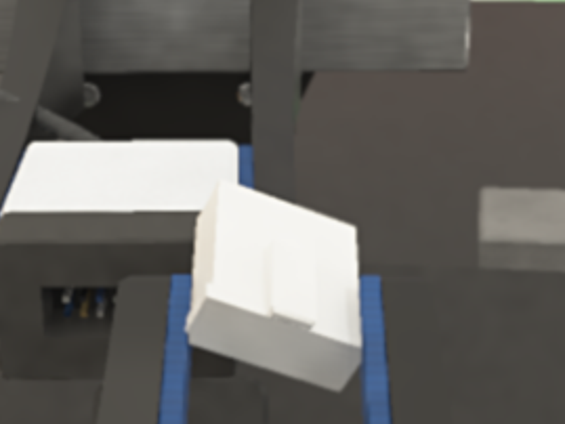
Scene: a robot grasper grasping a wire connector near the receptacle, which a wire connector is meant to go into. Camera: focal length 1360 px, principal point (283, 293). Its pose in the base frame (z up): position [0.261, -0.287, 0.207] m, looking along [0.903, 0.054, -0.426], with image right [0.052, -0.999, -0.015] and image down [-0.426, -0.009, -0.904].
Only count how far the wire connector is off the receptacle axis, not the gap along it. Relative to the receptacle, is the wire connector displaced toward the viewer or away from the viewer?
Toward the viewer

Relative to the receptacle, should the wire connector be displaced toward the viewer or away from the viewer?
Away from the viewer

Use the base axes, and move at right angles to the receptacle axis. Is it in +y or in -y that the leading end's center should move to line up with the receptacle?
+y

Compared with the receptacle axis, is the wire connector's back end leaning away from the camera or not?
Yes

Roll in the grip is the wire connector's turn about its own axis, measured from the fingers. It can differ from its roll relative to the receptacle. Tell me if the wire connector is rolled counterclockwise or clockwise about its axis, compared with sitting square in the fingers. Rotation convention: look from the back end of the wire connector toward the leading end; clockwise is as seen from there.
Clockwise

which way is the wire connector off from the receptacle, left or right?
right

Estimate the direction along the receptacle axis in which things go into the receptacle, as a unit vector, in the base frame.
[1.00, 0.08, 0.01]

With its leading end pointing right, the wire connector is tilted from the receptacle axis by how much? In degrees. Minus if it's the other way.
0

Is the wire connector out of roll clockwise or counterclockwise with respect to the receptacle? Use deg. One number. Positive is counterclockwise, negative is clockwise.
-24

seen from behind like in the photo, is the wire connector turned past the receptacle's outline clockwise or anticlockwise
clockwise

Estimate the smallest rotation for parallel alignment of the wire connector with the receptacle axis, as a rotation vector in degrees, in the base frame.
[-1, 16, 2]

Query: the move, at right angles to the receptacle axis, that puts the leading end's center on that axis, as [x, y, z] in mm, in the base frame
[-1.4, 19.5, -12.0]

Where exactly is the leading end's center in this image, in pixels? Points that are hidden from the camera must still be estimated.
(276, 221)

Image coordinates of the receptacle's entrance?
(115, 312)

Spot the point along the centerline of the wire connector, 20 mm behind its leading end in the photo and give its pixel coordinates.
(275, 342)

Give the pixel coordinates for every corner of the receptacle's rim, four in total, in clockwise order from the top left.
(40, 286), (187, 285), (188, 337), (44, 338)

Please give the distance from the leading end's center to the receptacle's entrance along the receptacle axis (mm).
1.7 mm

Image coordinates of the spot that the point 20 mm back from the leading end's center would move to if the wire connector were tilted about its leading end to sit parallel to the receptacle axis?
(280, 297)

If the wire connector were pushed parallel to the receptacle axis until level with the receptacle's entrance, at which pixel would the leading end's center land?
(275, 216)

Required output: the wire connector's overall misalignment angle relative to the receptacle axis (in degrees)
17°
